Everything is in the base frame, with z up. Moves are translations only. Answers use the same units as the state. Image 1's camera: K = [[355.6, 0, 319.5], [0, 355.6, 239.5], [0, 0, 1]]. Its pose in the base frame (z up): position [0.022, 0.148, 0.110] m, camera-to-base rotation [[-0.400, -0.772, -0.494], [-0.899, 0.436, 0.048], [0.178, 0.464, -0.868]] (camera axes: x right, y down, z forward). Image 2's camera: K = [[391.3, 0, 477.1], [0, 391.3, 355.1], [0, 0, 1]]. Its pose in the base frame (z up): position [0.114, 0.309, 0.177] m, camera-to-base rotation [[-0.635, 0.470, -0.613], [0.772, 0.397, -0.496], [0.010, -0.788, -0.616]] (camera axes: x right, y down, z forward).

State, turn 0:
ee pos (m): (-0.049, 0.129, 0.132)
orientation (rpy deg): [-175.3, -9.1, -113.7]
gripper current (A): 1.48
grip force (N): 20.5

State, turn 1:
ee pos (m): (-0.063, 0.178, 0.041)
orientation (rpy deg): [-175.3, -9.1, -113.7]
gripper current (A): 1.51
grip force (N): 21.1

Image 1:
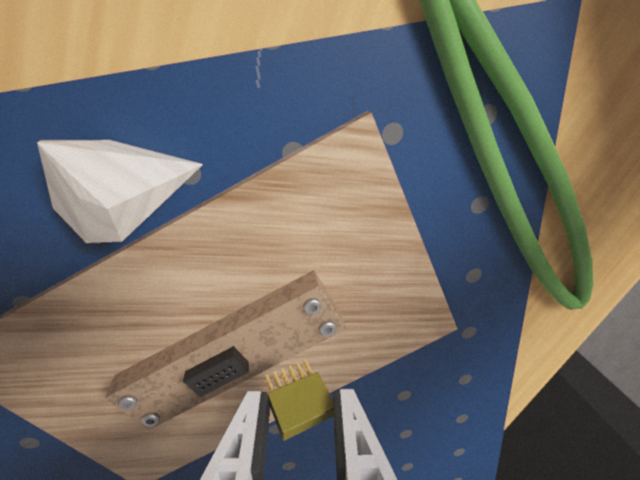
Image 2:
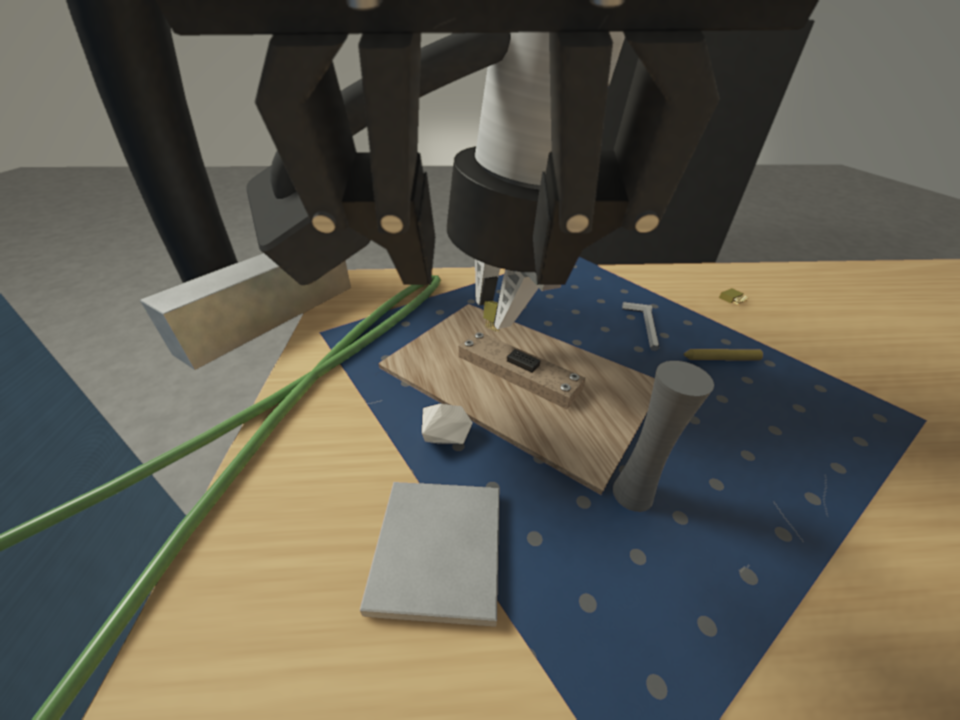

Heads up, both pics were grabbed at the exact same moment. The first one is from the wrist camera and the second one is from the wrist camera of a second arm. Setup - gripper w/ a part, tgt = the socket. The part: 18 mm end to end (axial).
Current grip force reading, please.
21.1 N
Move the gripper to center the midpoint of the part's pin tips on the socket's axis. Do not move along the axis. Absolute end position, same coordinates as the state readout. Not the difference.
(-0.064, 0.204, 0.041)
